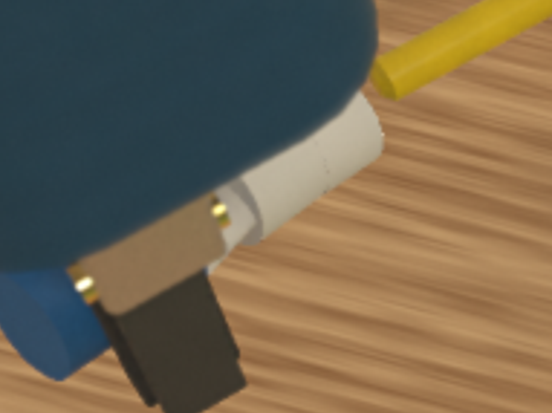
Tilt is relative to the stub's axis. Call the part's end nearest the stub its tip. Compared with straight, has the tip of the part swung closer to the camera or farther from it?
farther
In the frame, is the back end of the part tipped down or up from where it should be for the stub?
down
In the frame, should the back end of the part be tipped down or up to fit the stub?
up
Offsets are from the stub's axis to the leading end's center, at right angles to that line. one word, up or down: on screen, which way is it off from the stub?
down
